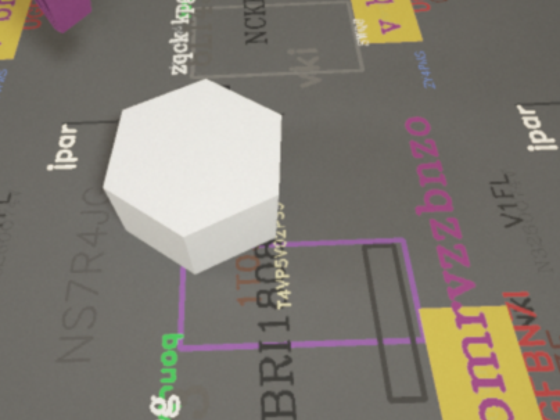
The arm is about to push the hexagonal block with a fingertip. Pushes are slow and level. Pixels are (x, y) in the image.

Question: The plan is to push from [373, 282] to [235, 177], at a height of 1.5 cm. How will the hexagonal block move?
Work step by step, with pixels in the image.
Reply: In the image, it goes mostly left.
The center of mass is at [200, 174]. Projected to the push's height, it's at [201, 178].
The push's line passes above the center of mass.
Pushing left, above the center of mass, turns it counterclockwise.
Answer: It slides, and turns counterclockwise by about 10° (seen from above).
